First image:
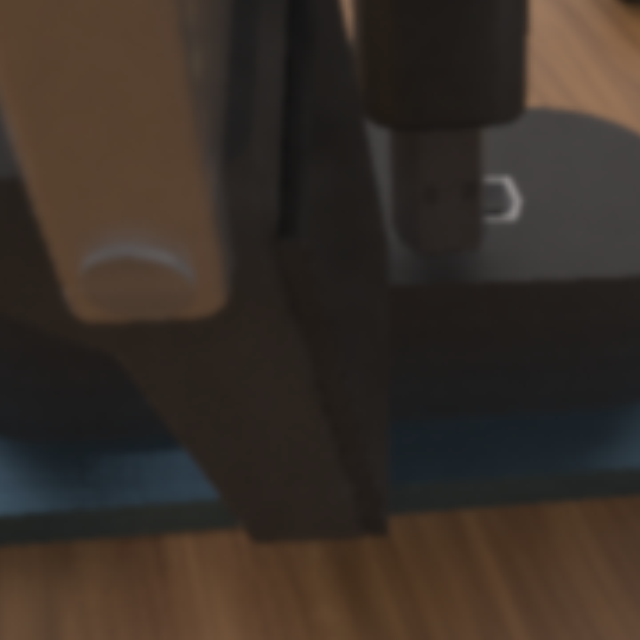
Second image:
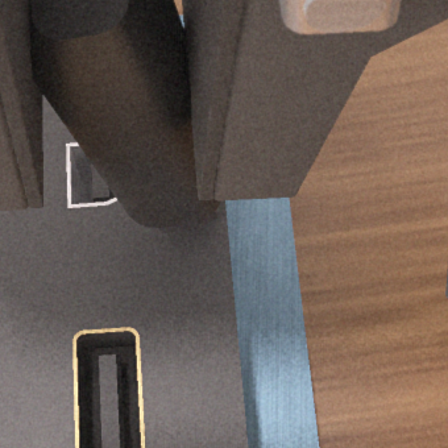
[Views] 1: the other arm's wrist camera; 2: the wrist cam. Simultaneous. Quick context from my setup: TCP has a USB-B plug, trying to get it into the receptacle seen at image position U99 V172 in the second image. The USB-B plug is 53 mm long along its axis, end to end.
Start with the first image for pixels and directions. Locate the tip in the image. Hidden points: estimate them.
(441, 238)
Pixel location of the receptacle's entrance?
(473, 198)
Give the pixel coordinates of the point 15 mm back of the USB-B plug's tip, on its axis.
(440, 75)
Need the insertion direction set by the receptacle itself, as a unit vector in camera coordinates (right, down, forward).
[-0.10, 0.77, 0.63]
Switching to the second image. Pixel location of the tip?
(188, 201)
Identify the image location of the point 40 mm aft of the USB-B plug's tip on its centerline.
(116, 59)
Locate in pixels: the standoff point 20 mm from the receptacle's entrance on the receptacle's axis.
(78, 102)
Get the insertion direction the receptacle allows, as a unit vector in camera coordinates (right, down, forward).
[0.11, 0.39, 0.92]
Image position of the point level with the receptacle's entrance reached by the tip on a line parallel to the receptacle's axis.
(188, 206)
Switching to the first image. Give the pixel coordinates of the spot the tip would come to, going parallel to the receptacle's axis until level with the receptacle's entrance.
(439, 257)
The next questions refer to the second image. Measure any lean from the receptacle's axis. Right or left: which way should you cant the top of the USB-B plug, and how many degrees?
Right, 8 degrees
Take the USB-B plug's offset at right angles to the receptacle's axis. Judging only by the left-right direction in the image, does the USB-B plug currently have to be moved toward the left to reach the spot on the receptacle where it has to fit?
Yes
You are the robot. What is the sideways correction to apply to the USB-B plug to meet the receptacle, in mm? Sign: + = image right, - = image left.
-10.5 mm
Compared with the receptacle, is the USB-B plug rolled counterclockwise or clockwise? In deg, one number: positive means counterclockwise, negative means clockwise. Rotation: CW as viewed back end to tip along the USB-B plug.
0
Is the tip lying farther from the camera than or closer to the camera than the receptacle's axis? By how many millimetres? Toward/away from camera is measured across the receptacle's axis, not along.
closer, 7.3 mm
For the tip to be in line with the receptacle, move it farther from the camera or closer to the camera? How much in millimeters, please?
farther, 7.3 mm
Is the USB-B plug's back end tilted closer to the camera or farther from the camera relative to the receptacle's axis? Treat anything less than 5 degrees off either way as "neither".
neither
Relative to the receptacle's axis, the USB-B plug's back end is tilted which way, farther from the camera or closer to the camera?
closer
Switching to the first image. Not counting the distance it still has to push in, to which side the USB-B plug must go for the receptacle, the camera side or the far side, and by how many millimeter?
To the far side, 12.5 mm.
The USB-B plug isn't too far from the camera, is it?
No, it isn't.
